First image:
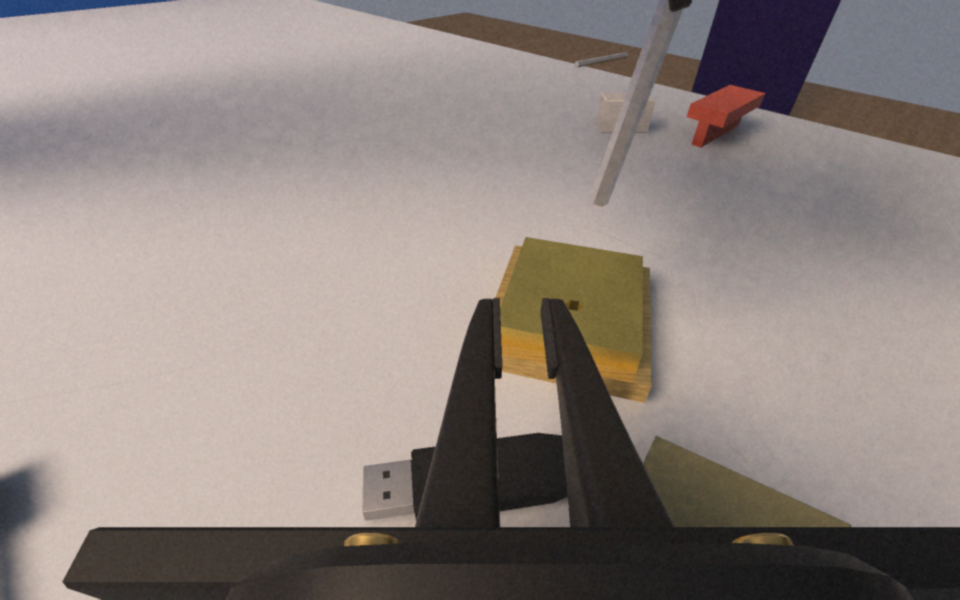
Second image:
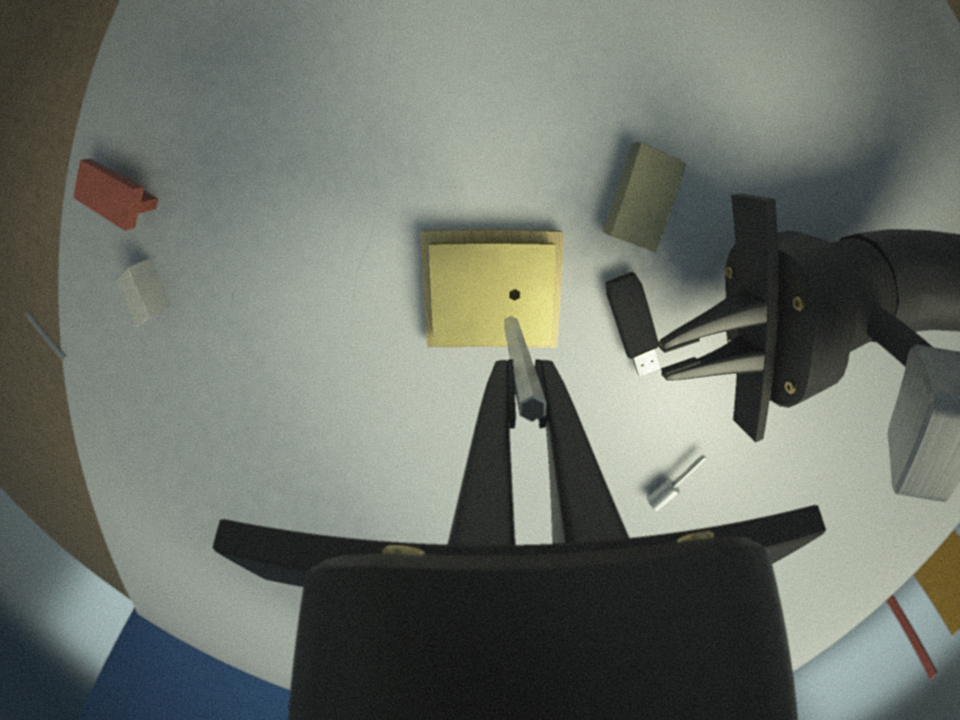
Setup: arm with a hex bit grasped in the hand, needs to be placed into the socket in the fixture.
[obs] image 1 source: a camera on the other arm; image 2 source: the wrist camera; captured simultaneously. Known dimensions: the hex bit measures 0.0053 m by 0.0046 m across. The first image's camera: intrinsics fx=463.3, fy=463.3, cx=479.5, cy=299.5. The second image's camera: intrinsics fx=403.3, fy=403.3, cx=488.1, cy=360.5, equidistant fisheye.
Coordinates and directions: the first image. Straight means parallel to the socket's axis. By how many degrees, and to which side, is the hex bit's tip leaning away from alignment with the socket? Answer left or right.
8 degrees, left

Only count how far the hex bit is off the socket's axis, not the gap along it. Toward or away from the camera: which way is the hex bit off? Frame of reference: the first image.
Away from the camera

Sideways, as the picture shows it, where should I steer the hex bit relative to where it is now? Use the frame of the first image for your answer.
Further left

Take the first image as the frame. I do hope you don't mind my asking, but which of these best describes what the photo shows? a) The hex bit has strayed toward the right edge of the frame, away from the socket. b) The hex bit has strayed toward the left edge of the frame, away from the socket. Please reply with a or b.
a
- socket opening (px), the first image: (574, 305)
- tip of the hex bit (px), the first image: (598, 202)
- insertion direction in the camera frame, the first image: [-0.02, 0.76, 0.65]
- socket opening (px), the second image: (514, 294)
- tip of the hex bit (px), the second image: (510, 322)
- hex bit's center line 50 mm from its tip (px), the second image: (524, 375)
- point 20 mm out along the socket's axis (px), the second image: (518, 310)
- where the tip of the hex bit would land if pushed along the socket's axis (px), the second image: (506, 293)
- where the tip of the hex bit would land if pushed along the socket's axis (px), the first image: (577, 299)

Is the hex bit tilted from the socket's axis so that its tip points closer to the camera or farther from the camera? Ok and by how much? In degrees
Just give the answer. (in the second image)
farther, 7°

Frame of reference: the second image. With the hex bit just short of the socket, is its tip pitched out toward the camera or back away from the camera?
Back away from the camera
